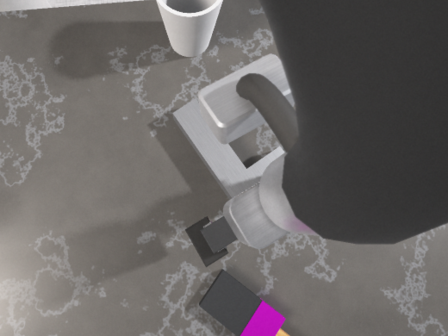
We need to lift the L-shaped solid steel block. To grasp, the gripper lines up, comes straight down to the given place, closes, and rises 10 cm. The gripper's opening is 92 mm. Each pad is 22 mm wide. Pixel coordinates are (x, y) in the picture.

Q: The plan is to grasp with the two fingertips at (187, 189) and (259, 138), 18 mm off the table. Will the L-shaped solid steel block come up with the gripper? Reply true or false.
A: true
